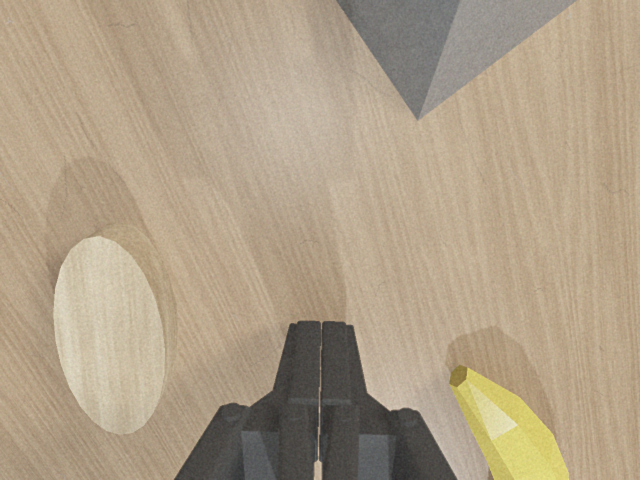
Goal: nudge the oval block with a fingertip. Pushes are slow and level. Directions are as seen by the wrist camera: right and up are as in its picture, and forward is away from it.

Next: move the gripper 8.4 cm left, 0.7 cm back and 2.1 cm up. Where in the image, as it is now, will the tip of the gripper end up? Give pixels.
(62, 288)

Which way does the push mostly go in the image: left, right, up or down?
left

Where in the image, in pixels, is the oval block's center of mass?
(119, 333)

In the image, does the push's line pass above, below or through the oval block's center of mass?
Above it

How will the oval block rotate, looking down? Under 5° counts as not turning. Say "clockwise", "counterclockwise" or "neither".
counterclockwise
